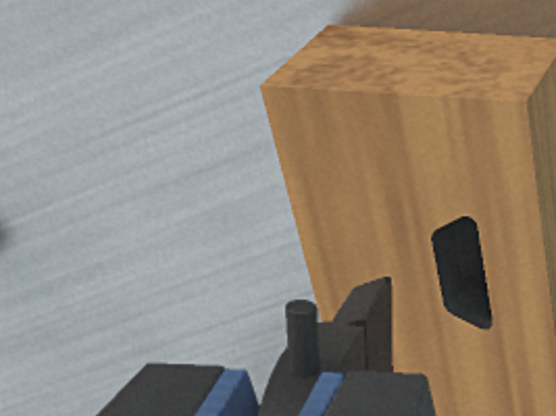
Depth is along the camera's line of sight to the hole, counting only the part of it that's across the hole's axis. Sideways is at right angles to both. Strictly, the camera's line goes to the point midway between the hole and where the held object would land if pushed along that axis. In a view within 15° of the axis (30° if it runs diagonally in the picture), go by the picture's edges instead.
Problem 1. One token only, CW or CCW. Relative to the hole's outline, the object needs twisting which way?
CCW
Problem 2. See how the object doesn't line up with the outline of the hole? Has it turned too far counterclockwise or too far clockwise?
clockwise
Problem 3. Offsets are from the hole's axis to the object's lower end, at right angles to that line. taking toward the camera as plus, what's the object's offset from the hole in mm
+1.6 mm
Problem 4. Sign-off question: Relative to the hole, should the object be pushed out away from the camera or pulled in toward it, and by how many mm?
Out away from the camera, 1.6 mm
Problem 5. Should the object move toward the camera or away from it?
away
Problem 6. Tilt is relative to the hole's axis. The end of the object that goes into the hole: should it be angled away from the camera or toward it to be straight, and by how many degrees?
Toward the camera, 6°
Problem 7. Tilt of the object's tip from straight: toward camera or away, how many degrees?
Away, 6°
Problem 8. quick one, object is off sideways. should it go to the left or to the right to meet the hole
to the right
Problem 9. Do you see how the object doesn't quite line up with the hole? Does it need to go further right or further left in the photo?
It needs to go further right.
